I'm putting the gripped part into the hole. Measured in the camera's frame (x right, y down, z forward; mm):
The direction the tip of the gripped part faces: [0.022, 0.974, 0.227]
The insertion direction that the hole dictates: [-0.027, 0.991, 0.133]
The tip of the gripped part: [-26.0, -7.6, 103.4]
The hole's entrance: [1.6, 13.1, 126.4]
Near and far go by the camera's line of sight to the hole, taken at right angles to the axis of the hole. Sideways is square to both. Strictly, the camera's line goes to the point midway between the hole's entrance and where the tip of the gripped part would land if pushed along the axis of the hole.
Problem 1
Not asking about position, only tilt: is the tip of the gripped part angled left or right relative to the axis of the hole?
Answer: right
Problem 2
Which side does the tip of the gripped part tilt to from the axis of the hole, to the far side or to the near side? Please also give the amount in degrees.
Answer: 5° to the far side
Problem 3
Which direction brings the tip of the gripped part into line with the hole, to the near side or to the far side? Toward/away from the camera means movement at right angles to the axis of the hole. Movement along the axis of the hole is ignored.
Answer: far side
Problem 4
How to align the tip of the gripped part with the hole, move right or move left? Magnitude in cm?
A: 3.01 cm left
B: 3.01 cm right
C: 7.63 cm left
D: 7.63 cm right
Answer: B
